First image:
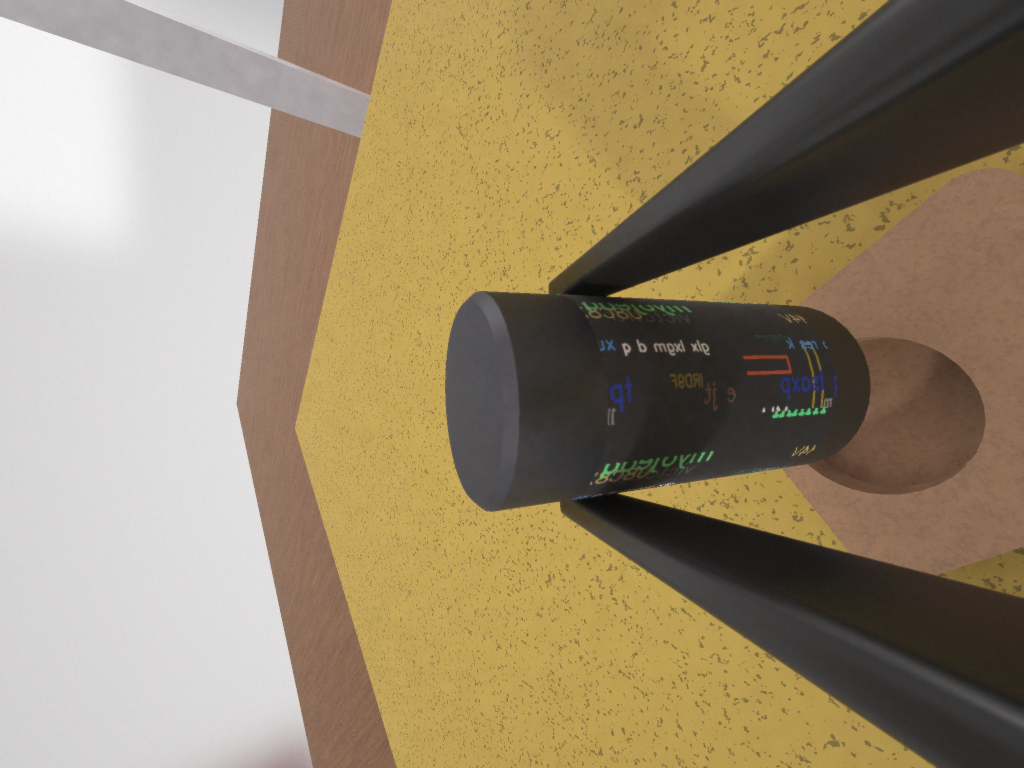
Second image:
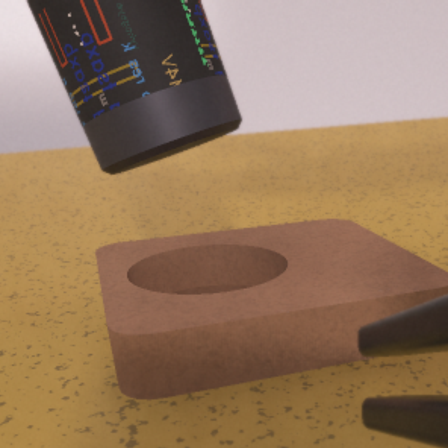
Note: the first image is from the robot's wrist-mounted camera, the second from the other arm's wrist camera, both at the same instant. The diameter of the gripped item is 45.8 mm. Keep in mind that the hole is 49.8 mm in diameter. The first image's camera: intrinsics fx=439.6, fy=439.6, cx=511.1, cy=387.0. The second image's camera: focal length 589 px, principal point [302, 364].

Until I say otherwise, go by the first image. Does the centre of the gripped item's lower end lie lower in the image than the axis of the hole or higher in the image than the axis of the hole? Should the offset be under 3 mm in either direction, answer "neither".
higher
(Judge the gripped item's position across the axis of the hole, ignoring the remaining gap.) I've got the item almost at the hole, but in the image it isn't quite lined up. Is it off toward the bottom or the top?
top
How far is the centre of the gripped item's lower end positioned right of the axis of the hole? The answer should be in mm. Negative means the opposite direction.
-13.6
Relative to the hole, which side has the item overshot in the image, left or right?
Left
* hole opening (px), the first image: [870, 415]
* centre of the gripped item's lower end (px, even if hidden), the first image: [786, 385]
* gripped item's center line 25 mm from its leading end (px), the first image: [722, 388]
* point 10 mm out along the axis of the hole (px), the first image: [862, 417]
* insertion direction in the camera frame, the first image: [0.76, -0.03, 0.64]
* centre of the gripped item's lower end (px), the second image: [175, 151]
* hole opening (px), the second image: [208, 266]
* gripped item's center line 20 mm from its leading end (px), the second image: [148, 83]
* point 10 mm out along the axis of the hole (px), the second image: [205, 234]
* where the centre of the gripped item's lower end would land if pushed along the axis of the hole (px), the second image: [187, 254]
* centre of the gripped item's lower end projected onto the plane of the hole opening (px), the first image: [821, 382]
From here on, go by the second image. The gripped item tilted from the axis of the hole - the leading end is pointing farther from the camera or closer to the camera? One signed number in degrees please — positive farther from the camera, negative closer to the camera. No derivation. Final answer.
-9
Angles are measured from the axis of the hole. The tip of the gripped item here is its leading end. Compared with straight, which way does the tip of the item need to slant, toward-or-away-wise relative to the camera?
Away from the camera
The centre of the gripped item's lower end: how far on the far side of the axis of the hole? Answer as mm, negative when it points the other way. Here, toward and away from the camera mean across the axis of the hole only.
+15.7
